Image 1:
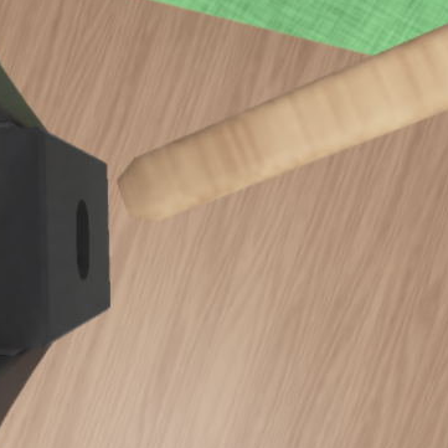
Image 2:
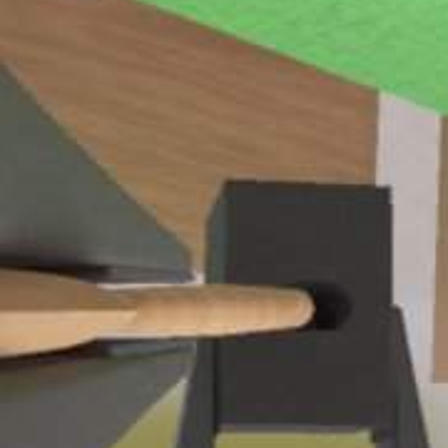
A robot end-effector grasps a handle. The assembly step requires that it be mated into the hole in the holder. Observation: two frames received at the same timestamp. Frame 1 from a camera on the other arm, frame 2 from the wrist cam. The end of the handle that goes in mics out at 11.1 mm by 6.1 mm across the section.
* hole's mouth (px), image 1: x=83, y=239
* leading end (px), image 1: x=125, y=197
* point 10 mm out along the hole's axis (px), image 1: x=141, y=238
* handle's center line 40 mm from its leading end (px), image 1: x=374, y=96
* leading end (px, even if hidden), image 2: x=283, y=308
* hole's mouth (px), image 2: x=314, y=305
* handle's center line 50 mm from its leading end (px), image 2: x=217, y=309
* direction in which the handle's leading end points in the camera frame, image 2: [0.16, 0.02, 0.99]
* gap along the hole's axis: 0.0078 m
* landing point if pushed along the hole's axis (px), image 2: x=276, y=314
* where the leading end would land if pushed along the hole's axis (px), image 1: x=79, y=199
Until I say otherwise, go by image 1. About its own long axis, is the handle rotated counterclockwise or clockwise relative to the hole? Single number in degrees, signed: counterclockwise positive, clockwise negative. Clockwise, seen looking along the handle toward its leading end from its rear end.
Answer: 1
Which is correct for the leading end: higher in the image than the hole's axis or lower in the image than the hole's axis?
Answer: higher
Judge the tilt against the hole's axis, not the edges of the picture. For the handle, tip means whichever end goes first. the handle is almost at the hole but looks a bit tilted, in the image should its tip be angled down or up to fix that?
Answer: its tip should be angled up.
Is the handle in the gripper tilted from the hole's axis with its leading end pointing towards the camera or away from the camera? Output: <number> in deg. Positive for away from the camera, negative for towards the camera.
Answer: 8
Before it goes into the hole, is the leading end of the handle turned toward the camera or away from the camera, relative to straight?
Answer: away
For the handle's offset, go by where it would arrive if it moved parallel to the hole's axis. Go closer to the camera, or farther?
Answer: Farther.
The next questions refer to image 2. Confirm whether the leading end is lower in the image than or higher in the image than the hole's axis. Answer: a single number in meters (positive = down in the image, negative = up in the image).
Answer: 0.0017
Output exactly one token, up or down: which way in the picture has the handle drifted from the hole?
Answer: down
